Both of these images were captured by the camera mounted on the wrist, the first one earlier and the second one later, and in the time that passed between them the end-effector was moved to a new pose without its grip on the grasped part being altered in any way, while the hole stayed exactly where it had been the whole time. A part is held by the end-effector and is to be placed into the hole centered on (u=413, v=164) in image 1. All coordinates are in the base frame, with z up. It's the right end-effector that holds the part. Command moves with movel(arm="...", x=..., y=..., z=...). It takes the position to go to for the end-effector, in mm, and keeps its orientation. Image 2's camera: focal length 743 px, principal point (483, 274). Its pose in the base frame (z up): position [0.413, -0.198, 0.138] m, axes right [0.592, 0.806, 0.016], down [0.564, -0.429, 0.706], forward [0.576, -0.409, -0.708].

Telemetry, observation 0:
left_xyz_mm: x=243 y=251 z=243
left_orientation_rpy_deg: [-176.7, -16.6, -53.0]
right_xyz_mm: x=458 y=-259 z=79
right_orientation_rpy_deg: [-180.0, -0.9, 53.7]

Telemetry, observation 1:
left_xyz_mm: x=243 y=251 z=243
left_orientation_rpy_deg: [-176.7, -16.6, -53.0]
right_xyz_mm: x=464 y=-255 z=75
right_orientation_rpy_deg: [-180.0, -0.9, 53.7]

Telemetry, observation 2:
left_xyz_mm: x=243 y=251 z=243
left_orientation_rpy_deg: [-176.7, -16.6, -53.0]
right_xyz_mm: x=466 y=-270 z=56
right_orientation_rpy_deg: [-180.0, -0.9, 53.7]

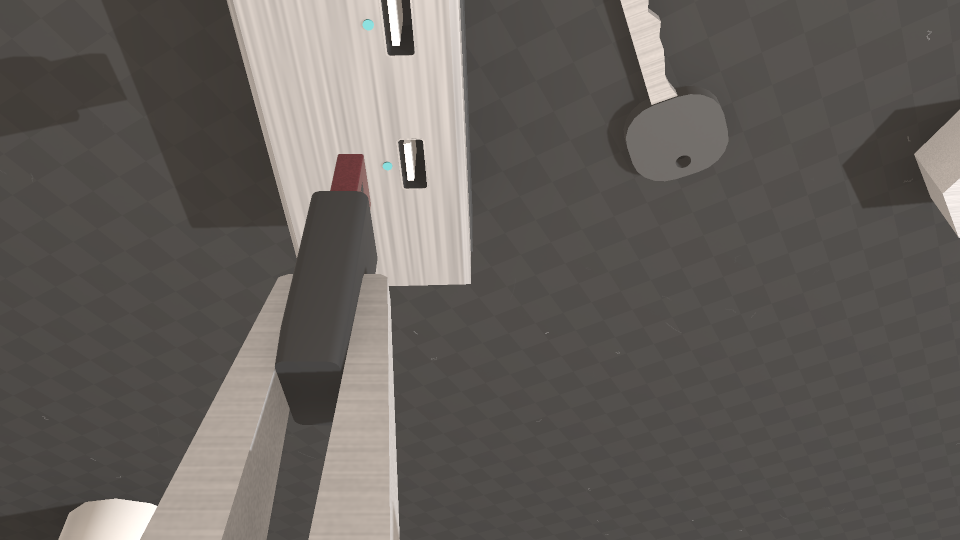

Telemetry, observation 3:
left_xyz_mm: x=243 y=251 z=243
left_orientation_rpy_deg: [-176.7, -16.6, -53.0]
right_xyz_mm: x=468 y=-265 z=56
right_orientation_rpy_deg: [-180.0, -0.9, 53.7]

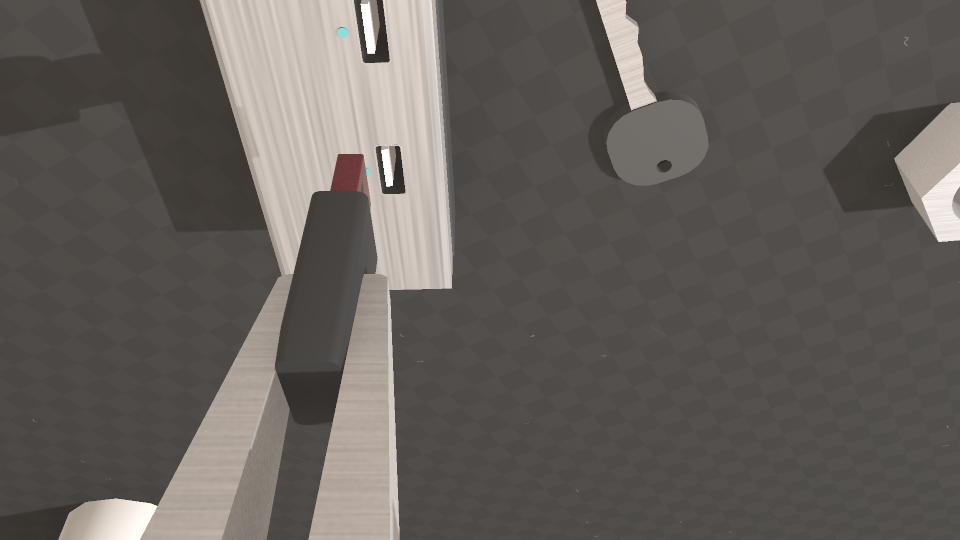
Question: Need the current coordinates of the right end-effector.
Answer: x=468 y=-265 z=56

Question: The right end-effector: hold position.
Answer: movel(arm="right", x=468, y=-265, z=56)
